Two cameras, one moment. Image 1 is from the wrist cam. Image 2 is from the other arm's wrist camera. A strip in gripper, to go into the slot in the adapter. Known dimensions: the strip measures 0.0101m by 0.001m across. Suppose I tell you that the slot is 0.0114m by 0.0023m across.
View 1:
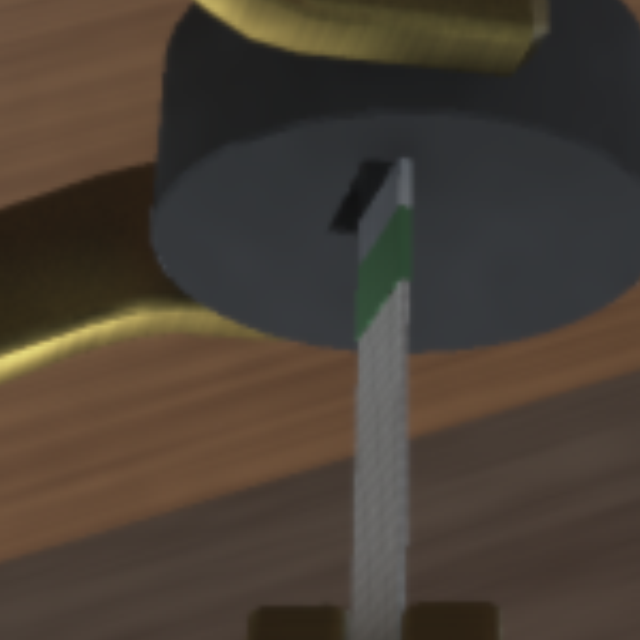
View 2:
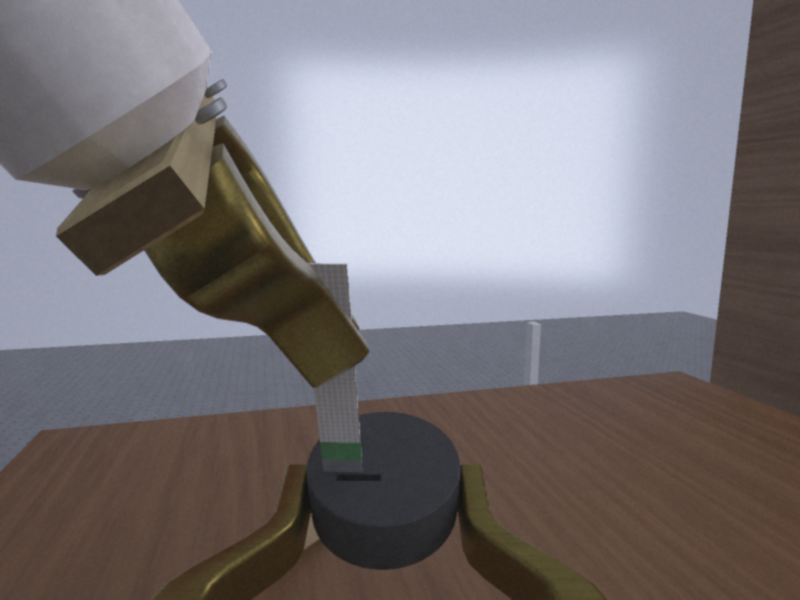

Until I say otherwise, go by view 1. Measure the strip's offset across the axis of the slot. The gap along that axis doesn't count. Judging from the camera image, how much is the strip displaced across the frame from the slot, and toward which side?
1.8 mm toward the right
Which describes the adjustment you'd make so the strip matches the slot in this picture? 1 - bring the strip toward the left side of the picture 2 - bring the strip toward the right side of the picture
1
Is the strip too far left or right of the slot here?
right
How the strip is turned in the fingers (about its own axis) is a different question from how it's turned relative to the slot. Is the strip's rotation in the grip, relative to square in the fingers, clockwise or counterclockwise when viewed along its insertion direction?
Clockwise
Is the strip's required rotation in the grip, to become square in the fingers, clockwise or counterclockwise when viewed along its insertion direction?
Counterclockwise
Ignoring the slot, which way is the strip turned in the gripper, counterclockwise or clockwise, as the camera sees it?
It's turned clockwise in the gripper.
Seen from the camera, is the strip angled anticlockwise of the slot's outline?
No
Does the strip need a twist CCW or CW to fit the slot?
It needs a 3° twist CCW.
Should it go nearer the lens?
No
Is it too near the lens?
Yes
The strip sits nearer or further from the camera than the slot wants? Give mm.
Nearer, 3.6 mm.
